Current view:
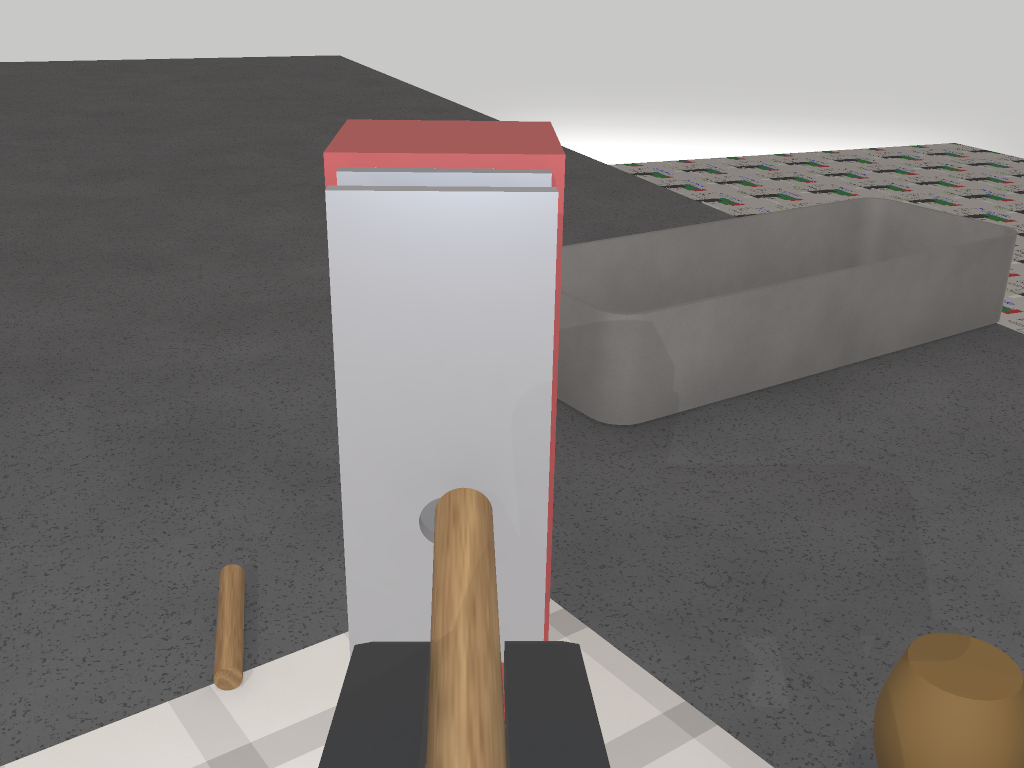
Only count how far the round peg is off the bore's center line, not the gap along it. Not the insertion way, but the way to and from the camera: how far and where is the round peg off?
5.0 mm too close to the camera

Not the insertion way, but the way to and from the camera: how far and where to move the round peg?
5.0 mm farther from the camera

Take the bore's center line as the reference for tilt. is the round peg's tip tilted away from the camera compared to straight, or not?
no

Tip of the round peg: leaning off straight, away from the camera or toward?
Toward

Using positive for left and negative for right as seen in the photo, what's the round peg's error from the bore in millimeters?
-2.0 mm

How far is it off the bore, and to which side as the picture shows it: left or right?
2.0 mm to the right

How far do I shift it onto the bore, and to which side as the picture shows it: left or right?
2.0 mm to the left
